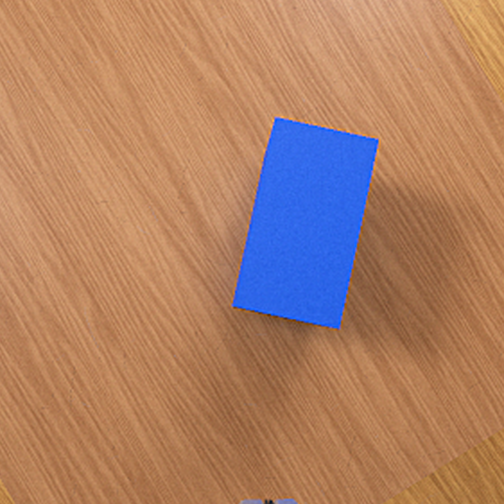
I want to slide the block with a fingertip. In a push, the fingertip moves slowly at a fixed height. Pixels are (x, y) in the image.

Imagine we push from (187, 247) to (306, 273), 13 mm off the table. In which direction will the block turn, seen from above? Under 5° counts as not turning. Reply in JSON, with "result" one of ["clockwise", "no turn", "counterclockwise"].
{"result": "counterclockwise"}
